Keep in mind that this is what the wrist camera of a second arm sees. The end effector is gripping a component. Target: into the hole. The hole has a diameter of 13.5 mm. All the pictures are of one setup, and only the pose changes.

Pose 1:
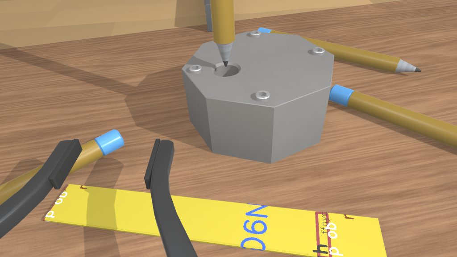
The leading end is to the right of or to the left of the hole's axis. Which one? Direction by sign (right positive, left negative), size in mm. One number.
0
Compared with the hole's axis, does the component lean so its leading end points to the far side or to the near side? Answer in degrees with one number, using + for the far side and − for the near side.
0

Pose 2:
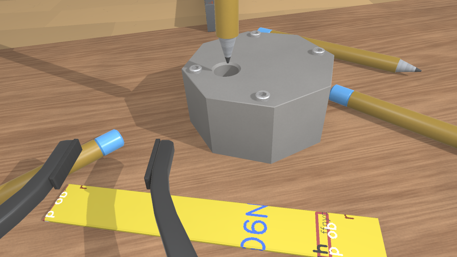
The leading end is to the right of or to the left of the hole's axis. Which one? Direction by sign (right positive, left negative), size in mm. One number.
1
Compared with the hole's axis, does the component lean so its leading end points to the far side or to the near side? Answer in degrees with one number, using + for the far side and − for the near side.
0

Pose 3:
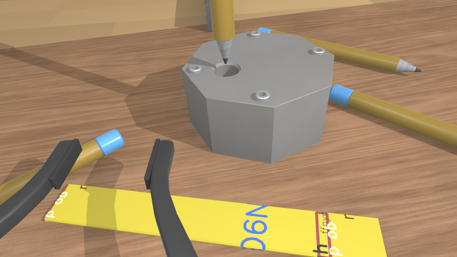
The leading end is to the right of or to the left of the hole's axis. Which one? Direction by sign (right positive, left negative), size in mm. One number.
0
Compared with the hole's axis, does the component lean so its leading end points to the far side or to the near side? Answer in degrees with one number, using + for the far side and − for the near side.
0

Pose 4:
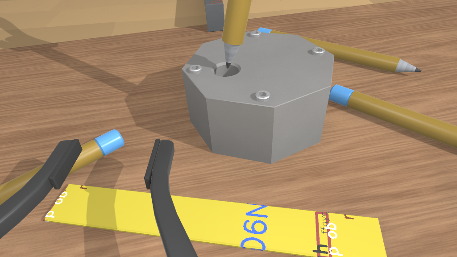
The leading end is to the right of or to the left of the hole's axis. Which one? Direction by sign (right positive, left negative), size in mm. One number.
1
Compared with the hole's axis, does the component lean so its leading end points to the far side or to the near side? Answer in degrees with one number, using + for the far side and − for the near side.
-3

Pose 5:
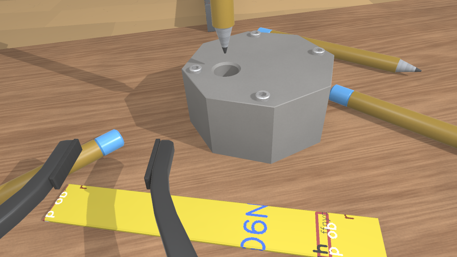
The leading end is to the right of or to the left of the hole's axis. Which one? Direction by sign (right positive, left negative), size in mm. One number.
0
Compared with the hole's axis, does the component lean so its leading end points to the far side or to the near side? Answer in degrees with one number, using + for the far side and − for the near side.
0

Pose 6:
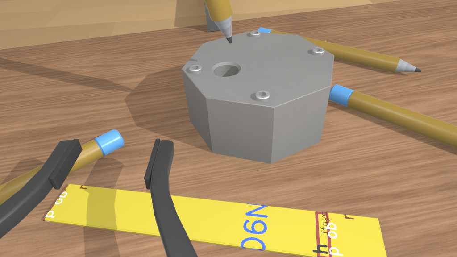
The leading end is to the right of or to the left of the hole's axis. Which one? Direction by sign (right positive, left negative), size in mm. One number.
3
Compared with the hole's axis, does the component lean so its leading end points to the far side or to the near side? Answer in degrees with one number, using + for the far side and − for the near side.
6

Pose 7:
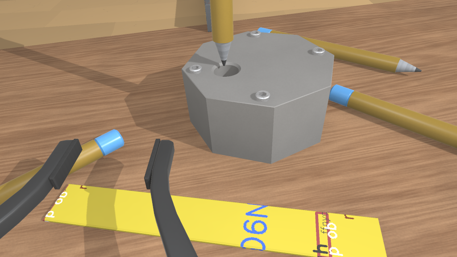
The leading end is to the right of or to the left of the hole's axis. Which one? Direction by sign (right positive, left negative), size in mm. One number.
-1
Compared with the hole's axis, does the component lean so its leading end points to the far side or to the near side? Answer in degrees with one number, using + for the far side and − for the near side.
-1

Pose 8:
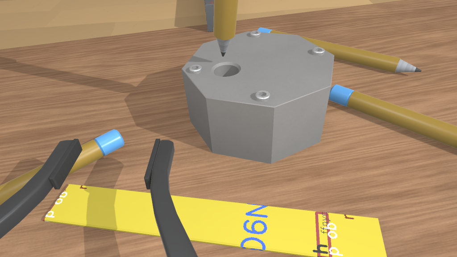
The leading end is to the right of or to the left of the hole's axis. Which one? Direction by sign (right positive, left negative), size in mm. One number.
-1
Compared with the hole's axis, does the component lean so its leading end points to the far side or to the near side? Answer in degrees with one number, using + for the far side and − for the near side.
16
